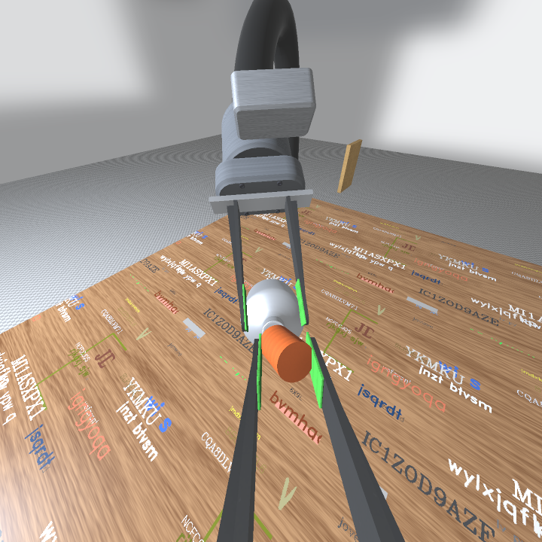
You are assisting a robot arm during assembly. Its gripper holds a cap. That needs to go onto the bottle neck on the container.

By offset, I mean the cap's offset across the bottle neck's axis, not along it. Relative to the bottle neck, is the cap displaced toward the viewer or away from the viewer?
Toward the viewer
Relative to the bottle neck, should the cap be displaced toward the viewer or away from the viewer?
Away from the viewer
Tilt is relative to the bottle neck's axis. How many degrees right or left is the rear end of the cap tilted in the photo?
21° right.
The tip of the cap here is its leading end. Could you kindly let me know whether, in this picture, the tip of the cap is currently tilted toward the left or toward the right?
The tip is tilted toward the left.
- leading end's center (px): (275, 341)
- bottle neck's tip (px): (274, 332)
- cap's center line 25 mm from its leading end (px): (294, 360)
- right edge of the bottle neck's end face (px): (285, 331)
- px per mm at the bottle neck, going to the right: 1.4
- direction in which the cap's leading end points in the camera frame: [-0.38, -0.08, 0.92]
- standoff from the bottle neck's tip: 20.6 mm
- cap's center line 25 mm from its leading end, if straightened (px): (277, 362)
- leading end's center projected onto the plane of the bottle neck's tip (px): (274, 329)
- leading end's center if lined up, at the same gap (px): (275, 345)
